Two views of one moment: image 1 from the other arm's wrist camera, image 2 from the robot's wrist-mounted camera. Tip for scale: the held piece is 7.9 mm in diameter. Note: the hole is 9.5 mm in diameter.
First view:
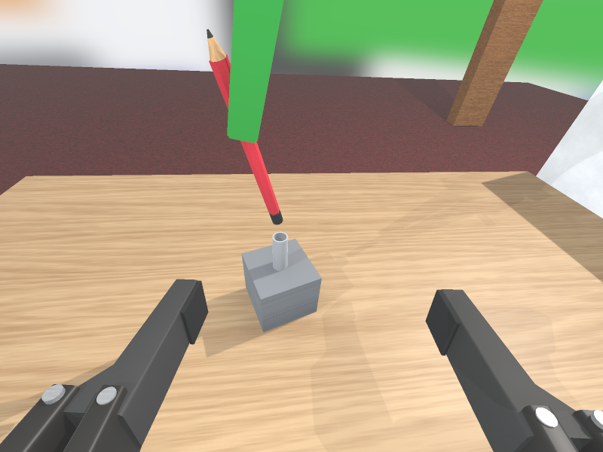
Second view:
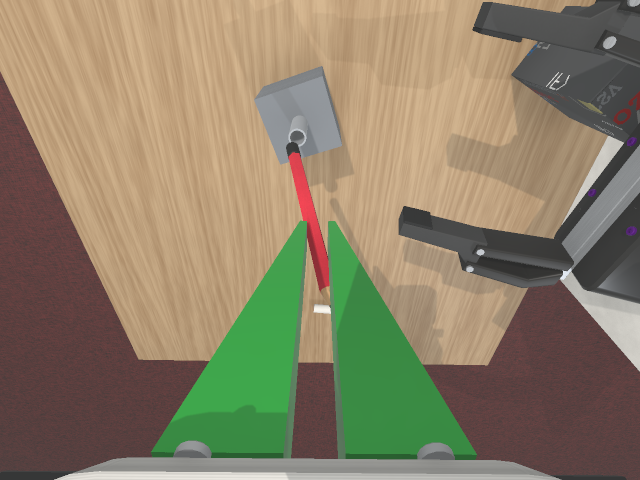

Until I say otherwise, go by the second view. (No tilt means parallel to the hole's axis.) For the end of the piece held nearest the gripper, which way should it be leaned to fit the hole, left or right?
left
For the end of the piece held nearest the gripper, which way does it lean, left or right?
right
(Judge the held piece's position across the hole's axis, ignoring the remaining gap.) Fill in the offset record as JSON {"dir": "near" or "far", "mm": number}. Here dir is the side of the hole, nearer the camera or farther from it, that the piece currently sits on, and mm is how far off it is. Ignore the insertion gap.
{"dir": "far", "mm": 2.0}
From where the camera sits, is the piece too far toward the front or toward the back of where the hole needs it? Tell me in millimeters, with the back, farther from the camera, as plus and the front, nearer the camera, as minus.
+2.0 mm
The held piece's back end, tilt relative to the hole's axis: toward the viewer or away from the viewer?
away
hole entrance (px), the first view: (280, 236)
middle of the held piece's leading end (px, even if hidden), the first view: (278, 221)
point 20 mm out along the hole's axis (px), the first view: (280, 215)
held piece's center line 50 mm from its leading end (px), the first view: (258, 168)
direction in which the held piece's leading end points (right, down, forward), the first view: [0.16, 0.59, 0.79]
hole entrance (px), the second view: (297, 137)
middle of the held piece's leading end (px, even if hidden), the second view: (292, 146)
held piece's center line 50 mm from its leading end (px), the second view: (305, 199)
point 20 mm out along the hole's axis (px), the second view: (295, 148)
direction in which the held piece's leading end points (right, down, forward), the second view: [-0.20, -0.74, 0.64]
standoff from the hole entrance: 13.1 mm
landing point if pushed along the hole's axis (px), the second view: (293, 139)
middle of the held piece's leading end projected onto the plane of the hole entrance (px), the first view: (278, 234)
